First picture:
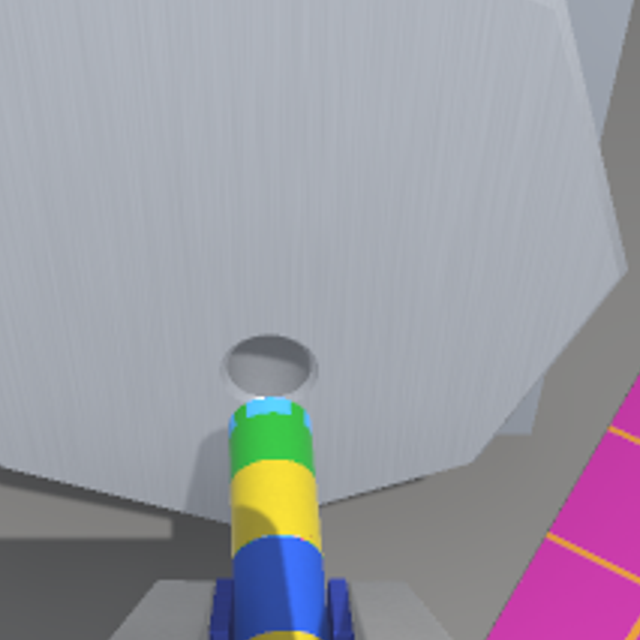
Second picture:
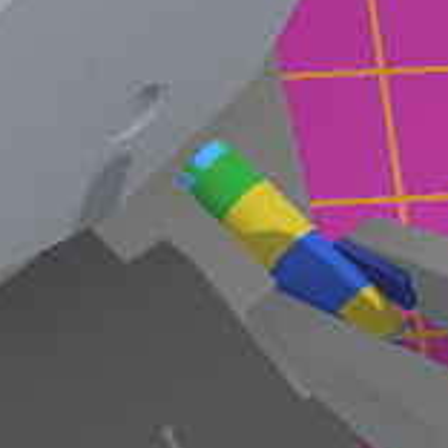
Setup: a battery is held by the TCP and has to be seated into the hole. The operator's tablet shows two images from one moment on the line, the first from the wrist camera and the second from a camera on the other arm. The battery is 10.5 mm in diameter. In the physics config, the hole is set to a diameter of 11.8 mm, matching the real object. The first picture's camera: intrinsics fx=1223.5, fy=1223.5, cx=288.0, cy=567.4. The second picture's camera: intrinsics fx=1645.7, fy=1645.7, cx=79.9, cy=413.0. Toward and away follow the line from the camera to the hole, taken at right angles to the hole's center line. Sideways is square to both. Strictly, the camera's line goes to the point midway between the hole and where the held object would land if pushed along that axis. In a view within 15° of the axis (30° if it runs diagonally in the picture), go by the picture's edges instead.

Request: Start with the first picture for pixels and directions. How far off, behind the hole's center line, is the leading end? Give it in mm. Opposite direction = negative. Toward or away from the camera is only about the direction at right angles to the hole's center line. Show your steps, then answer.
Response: The first picture: leading end at (269, 424), hole at (269, 372)
The second picture: leading end at (201, 161), hole at (136, 113)
Let g be the gap along the axis, d the offset away from the first picture's camera, and s the offset to the right in the first picture
s ≈ 0.0 mm
In the first picture it looks 6.5 mm out along the axis: 0.69 g + 0.72 d = 6.5
In the second picture it looks 13.0 mm out along the axis: 0.93 g + 0.33 d + 0.14 s = 13.0
Solving: g = 16.3 mm, d = -6.6 mm
Answer: -6.6
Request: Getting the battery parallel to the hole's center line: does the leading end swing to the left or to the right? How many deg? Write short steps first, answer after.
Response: Leading end at (269, 424)
30 mm back along its center line: (280, 619)
If it were straight, that would be at (271, 618)
The difference has a component of 9.0 px to the right
At about 8.94 px/mm, that's 9.0 / 8.94 = 1.0 mm
Its rear end leans asin(1.0 / 30) = 2° that way, so its leading end points to the left
Answer: right, 2°
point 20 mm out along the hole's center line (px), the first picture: (270, 480)
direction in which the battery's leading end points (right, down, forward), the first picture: [-0.05, -0.80, 0.60]
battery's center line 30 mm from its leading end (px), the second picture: (327, 286)
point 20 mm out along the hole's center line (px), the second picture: (212, 194)
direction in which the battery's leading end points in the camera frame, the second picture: [-0.66, -0.71, 0.24]
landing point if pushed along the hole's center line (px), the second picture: (138, 94)
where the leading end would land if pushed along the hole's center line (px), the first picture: (268, 337)
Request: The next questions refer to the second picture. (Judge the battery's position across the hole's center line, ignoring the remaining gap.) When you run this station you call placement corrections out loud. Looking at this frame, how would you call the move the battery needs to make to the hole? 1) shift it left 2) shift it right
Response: 1
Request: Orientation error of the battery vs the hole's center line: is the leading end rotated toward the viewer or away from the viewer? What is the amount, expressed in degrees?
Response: toward, 1°
